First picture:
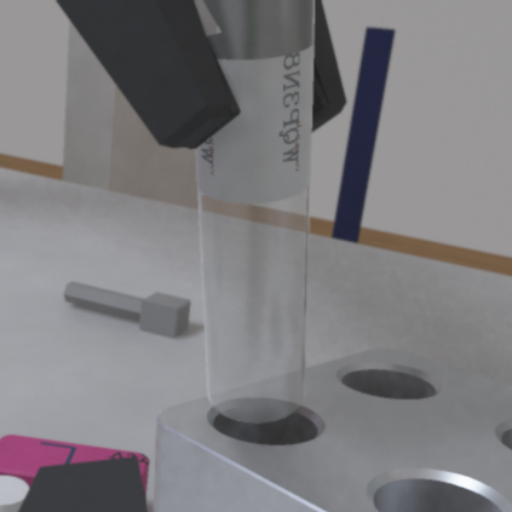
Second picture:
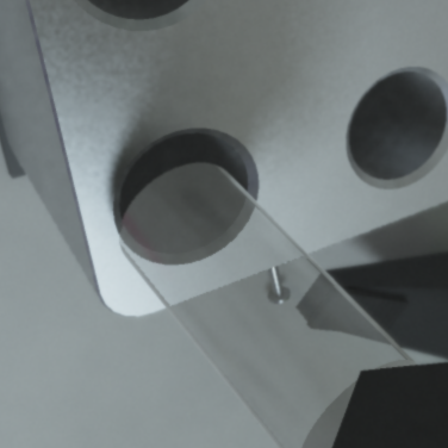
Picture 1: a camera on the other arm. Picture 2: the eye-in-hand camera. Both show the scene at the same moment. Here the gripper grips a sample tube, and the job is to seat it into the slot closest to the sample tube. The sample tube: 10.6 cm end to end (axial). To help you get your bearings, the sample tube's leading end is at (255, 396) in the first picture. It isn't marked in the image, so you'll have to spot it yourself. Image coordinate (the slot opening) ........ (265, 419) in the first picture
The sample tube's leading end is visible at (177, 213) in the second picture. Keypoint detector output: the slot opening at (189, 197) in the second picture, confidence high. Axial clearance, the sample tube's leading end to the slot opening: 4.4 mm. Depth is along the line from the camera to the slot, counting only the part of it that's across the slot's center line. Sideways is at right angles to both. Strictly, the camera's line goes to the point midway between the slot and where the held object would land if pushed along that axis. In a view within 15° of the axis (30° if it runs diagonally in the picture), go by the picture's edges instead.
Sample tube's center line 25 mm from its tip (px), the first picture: (254, 301)
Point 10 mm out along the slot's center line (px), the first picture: (268, 378)
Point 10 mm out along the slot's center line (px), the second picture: (210, 221)
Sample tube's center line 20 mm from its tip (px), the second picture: (239, 283)
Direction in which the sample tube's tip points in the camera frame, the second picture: [-0.66, -0.51, 0.55]
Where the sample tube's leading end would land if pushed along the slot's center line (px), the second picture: (168, 203)
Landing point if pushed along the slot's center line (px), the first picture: (254, 414)

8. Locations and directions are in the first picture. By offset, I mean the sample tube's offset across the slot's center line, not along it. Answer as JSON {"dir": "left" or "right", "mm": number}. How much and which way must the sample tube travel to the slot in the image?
{"dir": "right", "mm": 2.6}

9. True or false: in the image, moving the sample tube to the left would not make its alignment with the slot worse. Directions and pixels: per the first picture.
False

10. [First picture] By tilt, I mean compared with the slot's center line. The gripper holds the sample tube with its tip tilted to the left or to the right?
The tip is tilted to the right.

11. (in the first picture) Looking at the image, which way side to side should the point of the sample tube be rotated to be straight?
Left

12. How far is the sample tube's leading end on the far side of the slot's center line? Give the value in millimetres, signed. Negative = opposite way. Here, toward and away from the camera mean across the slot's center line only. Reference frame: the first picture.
+2.8

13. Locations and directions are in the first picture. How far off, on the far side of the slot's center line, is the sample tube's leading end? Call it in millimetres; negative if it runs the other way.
+2.8

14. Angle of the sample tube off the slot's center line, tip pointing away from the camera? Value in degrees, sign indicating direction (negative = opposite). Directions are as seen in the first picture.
+15

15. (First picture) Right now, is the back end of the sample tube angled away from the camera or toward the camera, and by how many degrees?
Toward the camera, 15 degrees

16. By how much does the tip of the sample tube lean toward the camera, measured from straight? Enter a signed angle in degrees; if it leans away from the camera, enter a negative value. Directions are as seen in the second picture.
16°

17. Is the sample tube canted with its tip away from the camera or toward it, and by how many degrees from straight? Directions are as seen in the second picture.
Tip toward the camera, 16°
